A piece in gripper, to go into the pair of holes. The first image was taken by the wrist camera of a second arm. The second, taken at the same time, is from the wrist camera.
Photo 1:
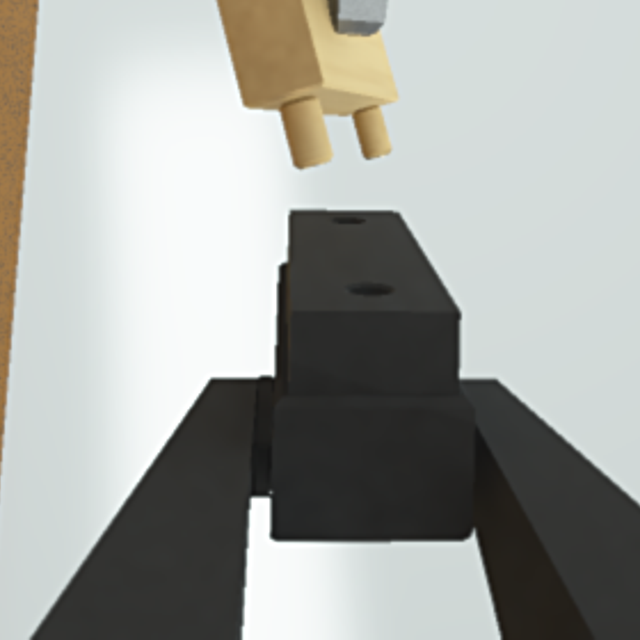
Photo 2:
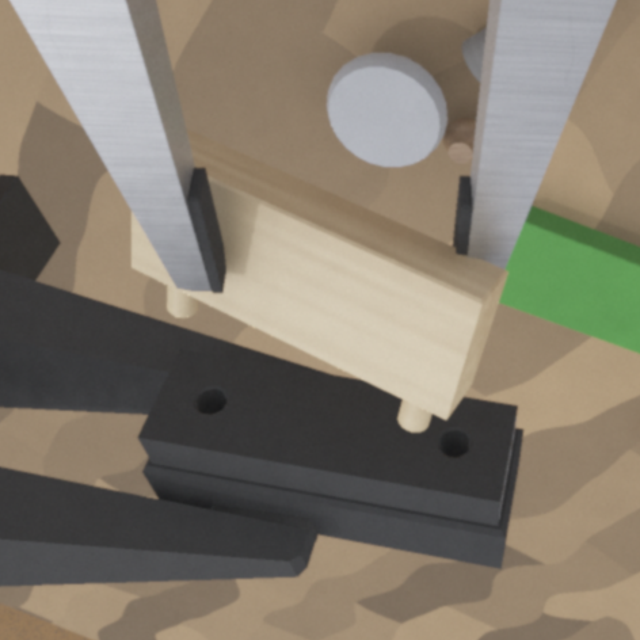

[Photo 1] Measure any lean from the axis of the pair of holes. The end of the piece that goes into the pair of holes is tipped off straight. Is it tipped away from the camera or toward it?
toward

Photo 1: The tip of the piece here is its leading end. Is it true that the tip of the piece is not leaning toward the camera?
No

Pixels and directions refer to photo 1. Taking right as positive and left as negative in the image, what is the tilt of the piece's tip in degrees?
17°

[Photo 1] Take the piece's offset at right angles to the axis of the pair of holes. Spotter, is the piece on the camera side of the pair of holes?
Yes

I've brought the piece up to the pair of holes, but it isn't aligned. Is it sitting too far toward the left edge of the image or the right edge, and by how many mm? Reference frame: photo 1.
The left edge, 1.1 mm

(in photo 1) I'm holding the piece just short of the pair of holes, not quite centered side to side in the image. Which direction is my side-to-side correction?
Rightward.

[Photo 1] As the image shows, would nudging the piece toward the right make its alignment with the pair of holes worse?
No
